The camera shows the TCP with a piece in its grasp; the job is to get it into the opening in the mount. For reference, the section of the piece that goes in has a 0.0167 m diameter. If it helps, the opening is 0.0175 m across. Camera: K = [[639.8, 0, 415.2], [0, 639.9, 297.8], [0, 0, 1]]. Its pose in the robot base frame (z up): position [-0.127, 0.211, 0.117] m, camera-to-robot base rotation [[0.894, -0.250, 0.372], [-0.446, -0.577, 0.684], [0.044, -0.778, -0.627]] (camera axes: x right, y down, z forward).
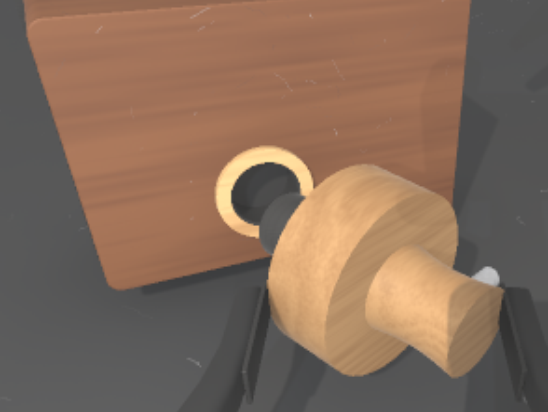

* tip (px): [284, 223]
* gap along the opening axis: 15.2 mm
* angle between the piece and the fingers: 48°
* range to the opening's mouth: 17.5 cm
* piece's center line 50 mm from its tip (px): [444, 314]

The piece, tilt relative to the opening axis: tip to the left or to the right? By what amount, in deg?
left, 22°

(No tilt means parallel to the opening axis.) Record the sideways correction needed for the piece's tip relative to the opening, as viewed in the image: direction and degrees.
Right, 22°

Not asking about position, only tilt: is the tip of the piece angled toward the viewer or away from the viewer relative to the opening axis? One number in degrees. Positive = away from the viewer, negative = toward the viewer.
-10

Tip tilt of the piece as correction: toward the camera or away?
As correction, the tip should be tilted 10° away from the camera.
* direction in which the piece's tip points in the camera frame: [-0.77, -0.44, 0.46]

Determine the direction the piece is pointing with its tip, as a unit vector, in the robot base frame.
[-0.41, 0.91, 0.02]
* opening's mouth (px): [266, 195]

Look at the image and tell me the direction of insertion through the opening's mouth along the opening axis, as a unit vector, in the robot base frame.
[0.00, 1.00, 0.00]

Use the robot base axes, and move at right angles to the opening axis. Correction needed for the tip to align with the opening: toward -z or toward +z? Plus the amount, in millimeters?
-z, 0.1 mm
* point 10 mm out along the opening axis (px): [277, 213]
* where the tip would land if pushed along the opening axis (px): [266, 194]
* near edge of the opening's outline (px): [250, 169]
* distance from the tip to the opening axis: 0.1 mm
